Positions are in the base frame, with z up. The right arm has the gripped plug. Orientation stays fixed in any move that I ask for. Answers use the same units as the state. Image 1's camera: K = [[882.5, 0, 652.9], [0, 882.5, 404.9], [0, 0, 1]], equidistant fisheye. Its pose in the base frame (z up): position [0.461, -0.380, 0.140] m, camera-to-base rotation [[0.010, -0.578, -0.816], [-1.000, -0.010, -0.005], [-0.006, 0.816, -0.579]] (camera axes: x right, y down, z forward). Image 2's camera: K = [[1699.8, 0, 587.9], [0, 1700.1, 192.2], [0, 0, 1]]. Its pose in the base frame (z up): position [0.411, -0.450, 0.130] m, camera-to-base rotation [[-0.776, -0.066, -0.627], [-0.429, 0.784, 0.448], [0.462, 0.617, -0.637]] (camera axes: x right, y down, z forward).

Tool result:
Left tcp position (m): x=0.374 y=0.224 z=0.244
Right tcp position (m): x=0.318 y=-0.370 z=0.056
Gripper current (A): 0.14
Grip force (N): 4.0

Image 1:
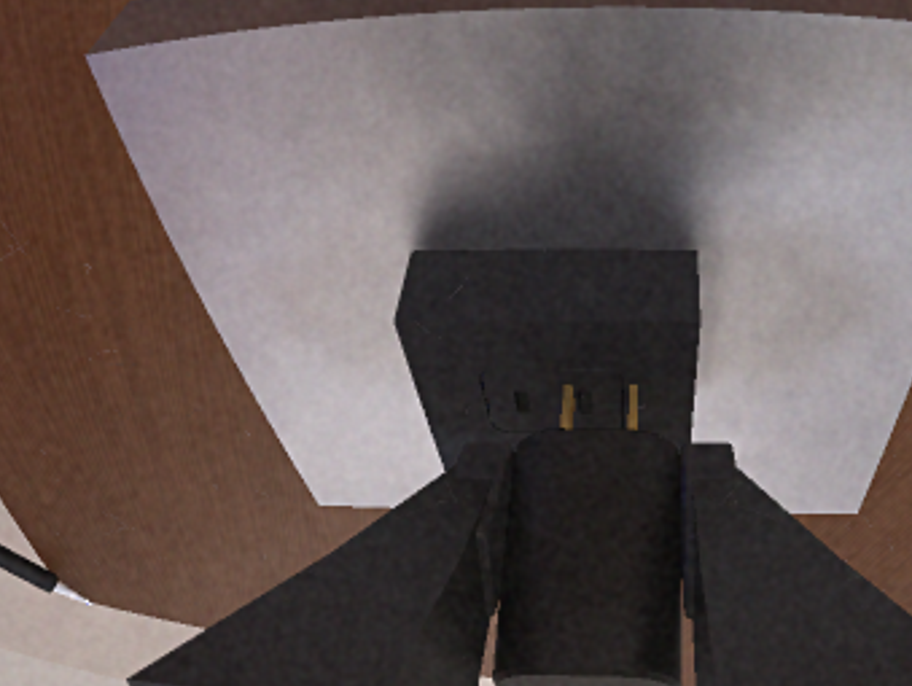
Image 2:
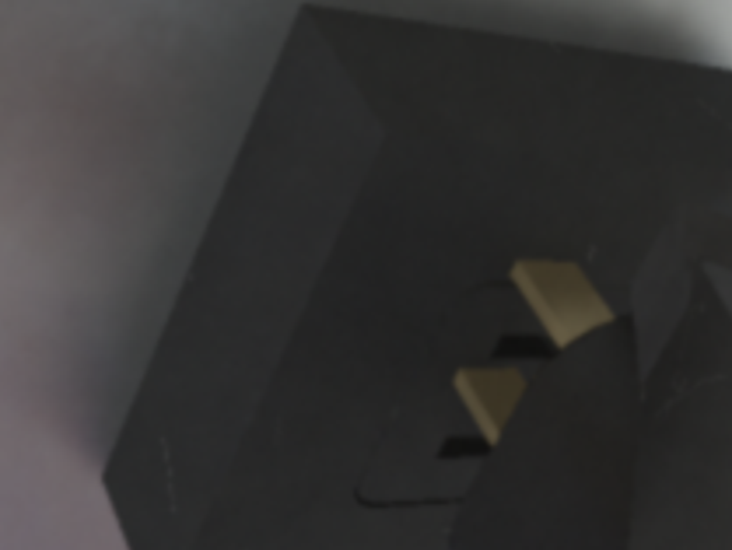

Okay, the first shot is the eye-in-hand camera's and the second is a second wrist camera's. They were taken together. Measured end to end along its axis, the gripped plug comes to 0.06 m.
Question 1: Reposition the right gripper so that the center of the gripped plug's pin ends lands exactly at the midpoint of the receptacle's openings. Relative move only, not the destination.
x=-0.004 y=0.010 z=0.000
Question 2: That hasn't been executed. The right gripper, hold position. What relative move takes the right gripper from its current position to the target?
x=0.000 y=0.000 z=0.000
